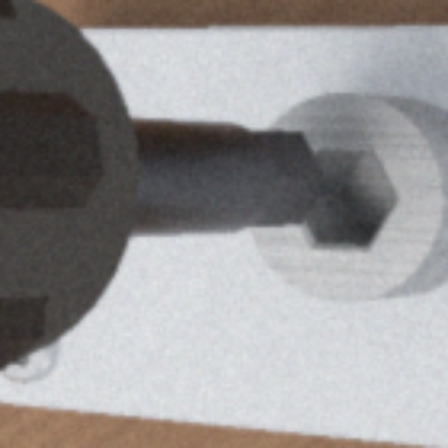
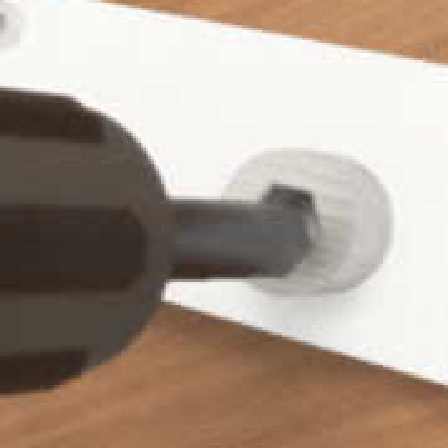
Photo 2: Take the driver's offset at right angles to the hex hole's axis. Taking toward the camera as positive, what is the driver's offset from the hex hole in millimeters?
2.2 mm
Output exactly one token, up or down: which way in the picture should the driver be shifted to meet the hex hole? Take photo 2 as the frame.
up
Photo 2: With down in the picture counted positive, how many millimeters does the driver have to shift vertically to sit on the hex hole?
-2.0 mm
